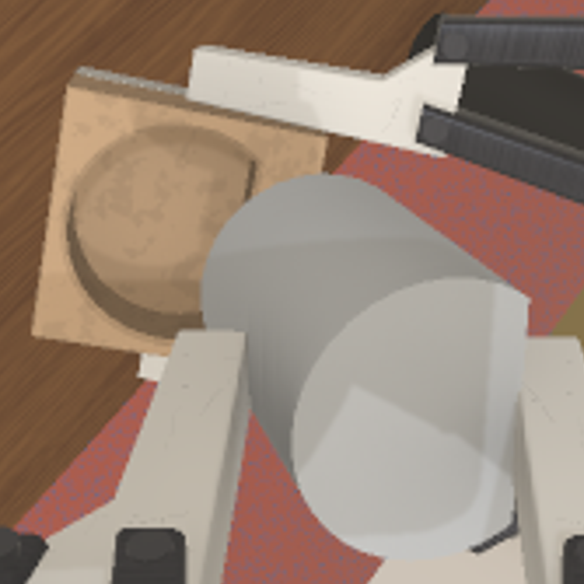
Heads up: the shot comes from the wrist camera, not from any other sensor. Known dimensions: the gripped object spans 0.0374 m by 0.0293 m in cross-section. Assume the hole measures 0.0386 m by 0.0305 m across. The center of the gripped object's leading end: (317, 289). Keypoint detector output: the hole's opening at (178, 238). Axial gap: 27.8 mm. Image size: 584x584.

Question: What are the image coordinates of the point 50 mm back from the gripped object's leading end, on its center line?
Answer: (433, 416)
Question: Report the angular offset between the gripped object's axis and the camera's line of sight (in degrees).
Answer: 25°
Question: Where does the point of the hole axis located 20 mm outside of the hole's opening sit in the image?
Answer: (177, 269)
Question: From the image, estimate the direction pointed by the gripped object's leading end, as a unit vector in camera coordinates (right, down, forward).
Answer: [-0.34, -0.35, 0.87]
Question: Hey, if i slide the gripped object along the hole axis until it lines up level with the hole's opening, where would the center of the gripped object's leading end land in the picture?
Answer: (302, 244)
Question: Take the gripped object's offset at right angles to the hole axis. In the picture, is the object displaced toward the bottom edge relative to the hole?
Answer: Yes
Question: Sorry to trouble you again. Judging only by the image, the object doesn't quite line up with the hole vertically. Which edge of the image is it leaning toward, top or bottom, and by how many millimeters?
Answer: Bottom, 2 mm
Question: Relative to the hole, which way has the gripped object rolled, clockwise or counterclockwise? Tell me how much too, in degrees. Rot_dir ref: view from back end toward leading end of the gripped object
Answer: counterclockwise, 11°
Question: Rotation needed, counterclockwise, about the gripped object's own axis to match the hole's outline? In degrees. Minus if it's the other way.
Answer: -11
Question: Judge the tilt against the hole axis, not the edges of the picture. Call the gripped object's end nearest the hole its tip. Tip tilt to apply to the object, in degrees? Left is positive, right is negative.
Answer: -11°
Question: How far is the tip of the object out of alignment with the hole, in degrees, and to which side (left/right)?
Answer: 11 degrees, left
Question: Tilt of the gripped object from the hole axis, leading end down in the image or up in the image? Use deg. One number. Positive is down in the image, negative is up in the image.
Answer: -2
